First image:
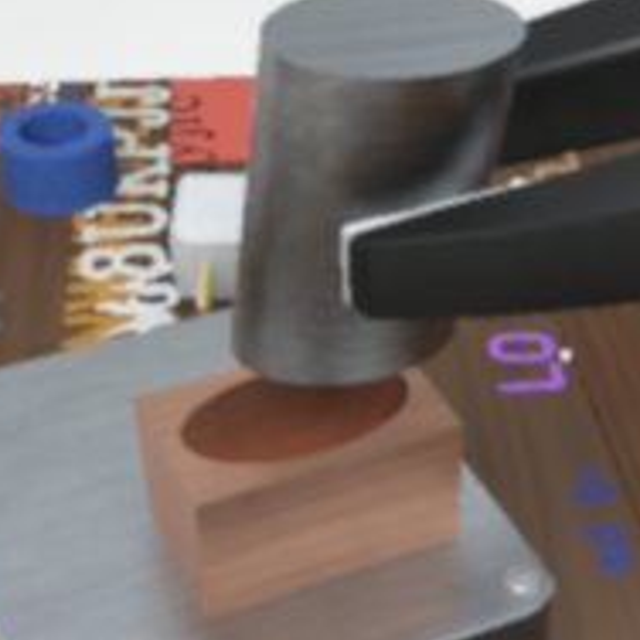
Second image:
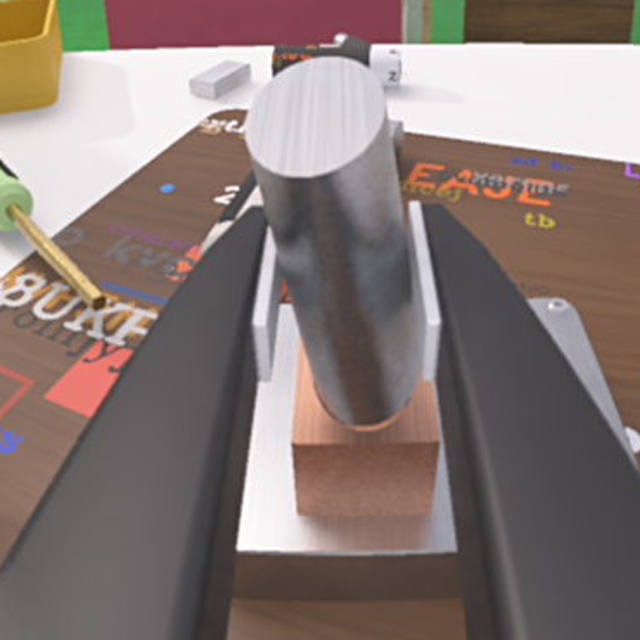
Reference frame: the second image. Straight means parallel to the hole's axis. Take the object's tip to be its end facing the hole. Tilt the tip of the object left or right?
Left

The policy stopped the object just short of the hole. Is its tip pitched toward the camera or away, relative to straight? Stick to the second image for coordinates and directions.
Its tip is pitched away from the camera.

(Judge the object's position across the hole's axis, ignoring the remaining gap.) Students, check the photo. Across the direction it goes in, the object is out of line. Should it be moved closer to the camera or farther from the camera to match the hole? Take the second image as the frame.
Farther
